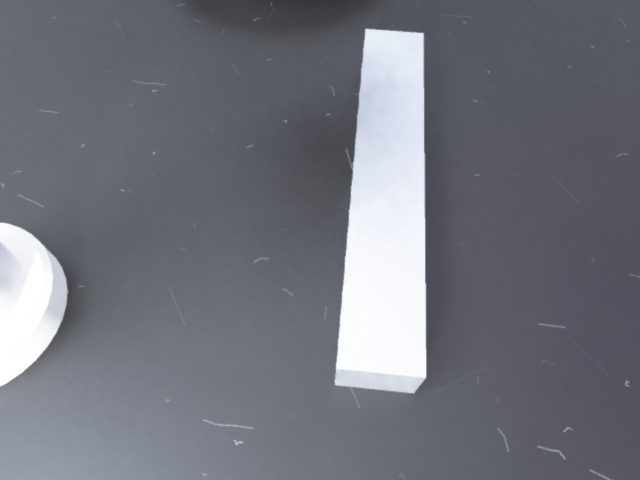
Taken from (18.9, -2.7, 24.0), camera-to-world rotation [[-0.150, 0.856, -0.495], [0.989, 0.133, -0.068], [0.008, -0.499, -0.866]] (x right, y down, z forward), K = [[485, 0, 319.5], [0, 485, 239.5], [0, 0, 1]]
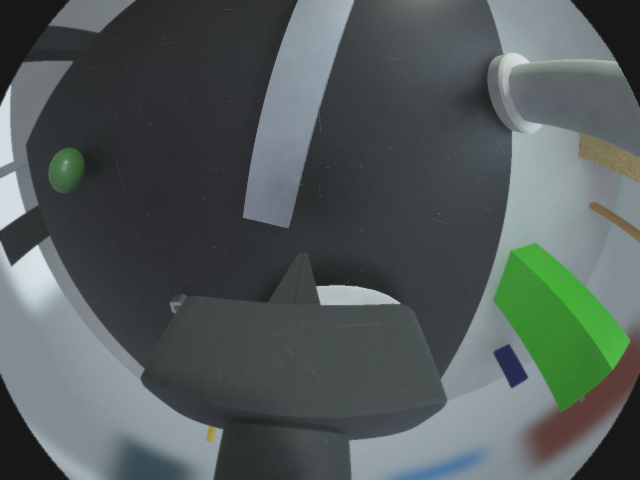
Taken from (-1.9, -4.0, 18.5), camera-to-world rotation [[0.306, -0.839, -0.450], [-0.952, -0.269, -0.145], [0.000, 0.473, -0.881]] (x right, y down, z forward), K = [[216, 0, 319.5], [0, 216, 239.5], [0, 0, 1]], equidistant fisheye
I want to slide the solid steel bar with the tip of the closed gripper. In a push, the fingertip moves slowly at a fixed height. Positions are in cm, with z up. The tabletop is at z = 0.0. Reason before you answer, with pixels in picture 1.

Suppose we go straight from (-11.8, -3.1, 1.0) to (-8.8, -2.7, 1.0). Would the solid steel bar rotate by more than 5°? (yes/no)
Center of mass: (385, 182)
Path: (376, 34) to (377, 62)
The line of the push goes through the center of mass.
That leaves almost no lever to turn it.
Answer: no
